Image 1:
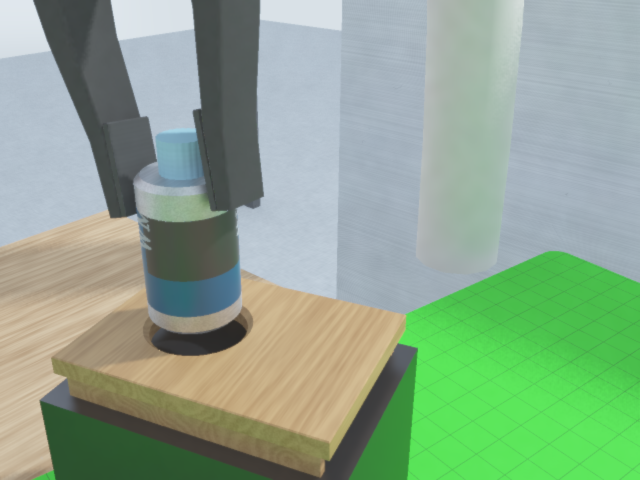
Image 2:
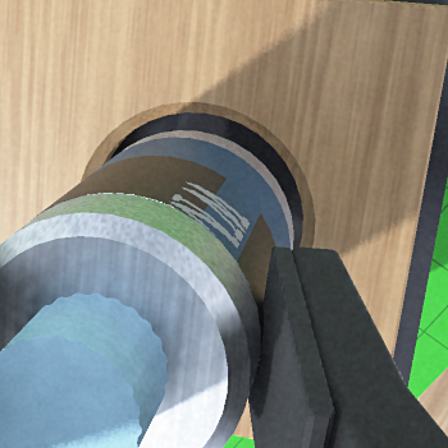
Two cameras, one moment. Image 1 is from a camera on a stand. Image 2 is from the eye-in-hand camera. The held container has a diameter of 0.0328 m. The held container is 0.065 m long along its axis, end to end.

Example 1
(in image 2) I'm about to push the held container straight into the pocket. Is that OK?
Yes. It's lined up and straight, so guide it straight in.
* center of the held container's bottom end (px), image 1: (196, 311)
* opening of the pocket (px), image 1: (198, 324)
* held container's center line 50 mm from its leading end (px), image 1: (185, 180)
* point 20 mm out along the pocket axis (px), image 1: (194, 275)
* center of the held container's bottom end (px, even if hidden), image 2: (188, 230)
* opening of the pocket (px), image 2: (191, 221)
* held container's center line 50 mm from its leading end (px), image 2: (101, 353)
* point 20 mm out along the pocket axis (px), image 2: (164, 258)
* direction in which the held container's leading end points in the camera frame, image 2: [0.31, -0.26, 0.91]
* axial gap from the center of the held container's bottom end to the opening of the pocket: 5.0 mm
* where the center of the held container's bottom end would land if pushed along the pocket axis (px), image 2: (194, 221)
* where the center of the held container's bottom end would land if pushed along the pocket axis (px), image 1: (197, 323)
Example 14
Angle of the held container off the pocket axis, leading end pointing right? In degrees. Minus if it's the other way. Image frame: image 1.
0
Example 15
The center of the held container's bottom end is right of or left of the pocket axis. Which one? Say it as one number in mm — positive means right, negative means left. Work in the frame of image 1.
-0.5
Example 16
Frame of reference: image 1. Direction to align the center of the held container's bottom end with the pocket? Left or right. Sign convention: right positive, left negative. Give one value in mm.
0.5
